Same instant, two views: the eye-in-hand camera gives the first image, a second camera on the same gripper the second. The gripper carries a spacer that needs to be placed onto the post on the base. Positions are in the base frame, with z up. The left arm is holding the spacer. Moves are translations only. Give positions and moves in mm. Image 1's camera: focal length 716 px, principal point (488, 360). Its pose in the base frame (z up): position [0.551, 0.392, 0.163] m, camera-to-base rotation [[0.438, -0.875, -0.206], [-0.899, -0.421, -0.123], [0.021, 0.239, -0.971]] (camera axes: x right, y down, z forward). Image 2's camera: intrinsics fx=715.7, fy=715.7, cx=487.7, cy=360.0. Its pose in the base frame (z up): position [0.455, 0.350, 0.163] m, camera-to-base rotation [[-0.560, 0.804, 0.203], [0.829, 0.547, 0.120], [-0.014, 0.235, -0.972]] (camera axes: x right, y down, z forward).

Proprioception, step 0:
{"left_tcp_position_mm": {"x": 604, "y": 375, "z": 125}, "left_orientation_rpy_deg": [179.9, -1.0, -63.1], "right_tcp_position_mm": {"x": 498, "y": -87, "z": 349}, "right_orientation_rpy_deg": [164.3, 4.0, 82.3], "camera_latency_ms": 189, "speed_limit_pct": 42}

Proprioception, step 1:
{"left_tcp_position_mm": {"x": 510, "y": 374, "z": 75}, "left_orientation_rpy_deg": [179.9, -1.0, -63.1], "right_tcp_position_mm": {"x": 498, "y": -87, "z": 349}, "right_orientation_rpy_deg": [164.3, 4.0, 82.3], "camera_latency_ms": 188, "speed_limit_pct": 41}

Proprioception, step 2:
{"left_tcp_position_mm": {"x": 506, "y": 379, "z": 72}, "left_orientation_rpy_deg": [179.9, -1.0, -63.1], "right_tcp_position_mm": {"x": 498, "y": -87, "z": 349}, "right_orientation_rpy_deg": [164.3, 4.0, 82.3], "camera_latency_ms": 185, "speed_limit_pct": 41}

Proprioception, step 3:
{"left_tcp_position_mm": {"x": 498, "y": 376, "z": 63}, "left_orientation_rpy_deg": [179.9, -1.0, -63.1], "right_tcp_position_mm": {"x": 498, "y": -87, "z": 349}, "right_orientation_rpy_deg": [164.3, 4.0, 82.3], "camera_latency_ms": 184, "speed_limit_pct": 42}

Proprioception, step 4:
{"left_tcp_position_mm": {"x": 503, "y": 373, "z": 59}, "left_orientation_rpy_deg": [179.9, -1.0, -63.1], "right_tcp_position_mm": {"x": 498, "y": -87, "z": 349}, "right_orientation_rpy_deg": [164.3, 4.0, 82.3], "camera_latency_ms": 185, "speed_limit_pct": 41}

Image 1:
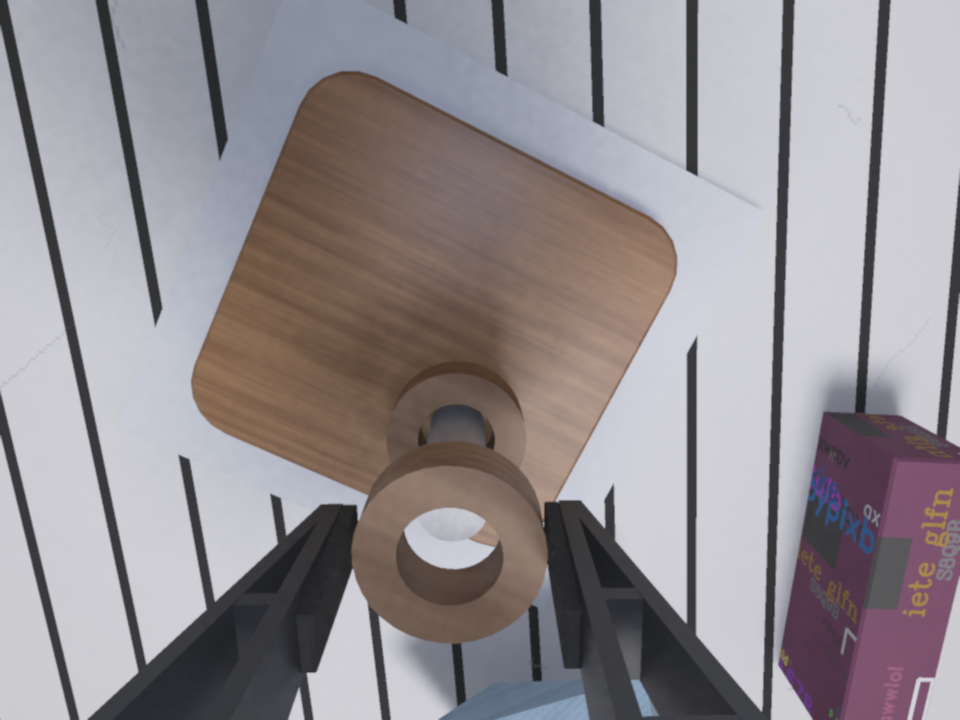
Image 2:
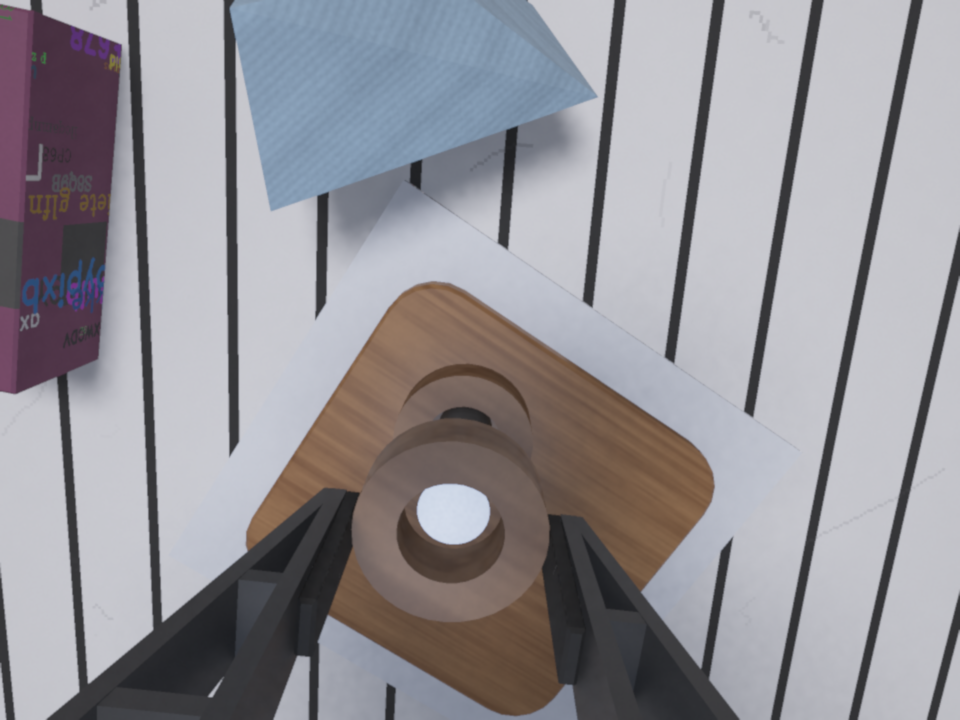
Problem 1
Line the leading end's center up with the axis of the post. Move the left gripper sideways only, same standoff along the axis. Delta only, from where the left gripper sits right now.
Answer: {"x": 2, "y": 1, "z": 0}
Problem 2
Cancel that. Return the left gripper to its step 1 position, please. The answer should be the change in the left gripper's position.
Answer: {"x": 7, "y": 1, "z": 16}
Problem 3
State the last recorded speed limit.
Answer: 41%
